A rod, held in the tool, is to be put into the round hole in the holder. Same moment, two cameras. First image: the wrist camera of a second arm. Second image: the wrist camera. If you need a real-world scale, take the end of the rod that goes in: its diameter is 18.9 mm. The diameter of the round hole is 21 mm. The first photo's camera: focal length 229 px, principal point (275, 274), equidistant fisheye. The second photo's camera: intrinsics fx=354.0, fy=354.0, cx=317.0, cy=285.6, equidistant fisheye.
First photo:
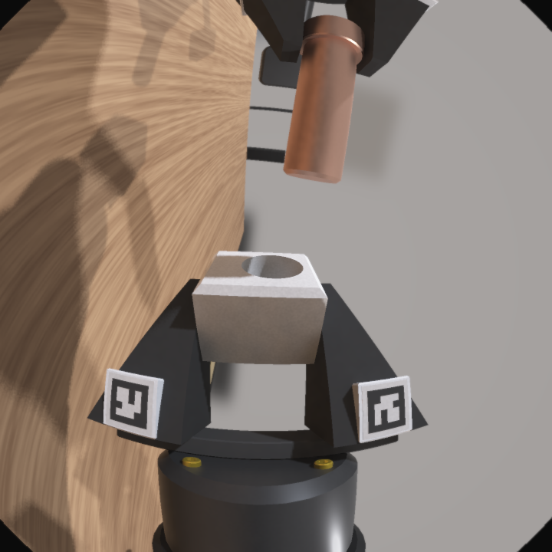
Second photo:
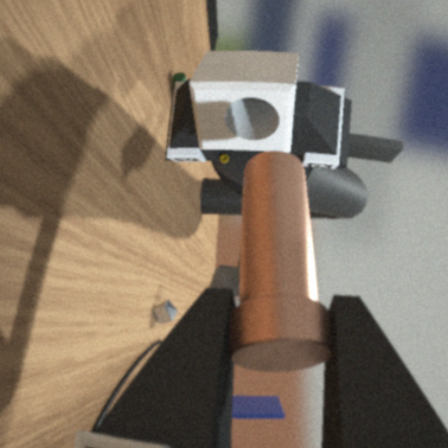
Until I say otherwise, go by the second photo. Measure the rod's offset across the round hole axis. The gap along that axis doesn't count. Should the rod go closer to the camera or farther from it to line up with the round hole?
Farther
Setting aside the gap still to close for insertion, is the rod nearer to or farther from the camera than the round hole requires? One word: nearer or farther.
nearer
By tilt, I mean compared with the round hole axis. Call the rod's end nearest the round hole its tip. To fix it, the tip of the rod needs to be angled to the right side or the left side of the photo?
It needs to be angled to the right side.
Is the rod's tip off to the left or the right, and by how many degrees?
The left, 5°
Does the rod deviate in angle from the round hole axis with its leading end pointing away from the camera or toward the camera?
Away
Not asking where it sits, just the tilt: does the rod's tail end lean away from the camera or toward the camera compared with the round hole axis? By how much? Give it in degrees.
Toward, 4 degrees
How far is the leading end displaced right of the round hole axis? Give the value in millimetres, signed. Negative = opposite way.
11
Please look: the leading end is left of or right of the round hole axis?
Right
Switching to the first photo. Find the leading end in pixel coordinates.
(311, 178)
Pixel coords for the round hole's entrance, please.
(272, 265)
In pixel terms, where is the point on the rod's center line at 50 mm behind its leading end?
(330, 52)
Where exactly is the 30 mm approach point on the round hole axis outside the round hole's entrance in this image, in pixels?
(277, 174)
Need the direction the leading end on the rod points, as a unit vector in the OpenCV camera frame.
[-0.15, 0.92, 0.35]
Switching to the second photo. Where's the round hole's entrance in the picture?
(252, 119)
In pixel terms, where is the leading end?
(274, 171)
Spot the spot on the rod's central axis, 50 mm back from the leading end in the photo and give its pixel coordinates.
(279, 317)
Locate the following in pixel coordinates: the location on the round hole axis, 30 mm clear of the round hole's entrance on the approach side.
(240, 175)
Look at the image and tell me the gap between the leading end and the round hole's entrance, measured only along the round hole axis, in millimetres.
30 mm
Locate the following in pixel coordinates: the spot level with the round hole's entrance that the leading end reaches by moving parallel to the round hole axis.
(281, 116)
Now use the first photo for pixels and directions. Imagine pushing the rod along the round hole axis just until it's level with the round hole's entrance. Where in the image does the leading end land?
(303, 264)
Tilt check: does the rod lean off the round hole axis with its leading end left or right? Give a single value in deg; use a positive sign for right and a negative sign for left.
-5
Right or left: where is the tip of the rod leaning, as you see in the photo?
left
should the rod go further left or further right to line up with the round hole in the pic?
further left
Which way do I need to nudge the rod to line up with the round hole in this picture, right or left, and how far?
Left, 11 mm
